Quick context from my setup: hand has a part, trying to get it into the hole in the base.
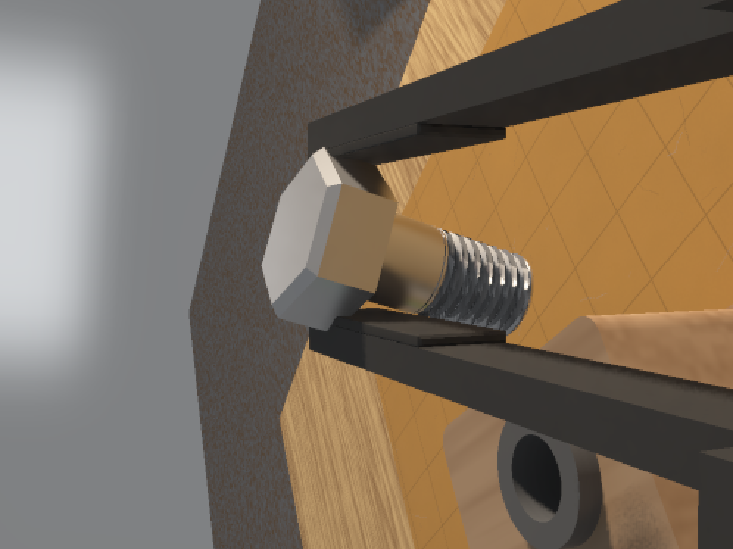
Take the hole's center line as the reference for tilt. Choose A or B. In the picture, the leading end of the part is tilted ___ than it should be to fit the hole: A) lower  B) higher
A
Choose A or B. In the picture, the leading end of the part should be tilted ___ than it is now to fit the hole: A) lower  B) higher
B
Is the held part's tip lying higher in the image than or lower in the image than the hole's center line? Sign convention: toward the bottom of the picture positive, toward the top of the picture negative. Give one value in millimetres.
-34.1
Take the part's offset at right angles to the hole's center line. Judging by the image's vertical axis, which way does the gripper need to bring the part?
Down
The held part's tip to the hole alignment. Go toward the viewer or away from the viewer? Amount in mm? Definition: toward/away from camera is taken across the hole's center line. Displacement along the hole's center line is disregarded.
away, 19.8 mm
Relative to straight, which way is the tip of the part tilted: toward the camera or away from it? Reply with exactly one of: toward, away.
away
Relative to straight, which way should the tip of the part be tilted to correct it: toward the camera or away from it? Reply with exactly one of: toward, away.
toward
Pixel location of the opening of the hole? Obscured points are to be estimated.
(535, 477)
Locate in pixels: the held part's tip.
(508, 297)
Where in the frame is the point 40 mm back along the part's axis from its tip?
(307, 233)
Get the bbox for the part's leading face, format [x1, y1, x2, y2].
[484, 258, 533, 336]
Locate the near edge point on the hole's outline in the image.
(560, 479)
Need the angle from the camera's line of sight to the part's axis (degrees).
57 deg
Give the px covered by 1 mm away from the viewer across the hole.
2.8
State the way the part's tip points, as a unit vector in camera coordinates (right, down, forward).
[0.88, 0.27, 0.39]
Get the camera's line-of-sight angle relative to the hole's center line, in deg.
57 deg
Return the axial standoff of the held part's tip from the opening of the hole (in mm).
14.3 mm
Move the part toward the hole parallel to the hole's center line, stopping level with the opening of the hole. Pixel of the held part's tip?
(573, 294)
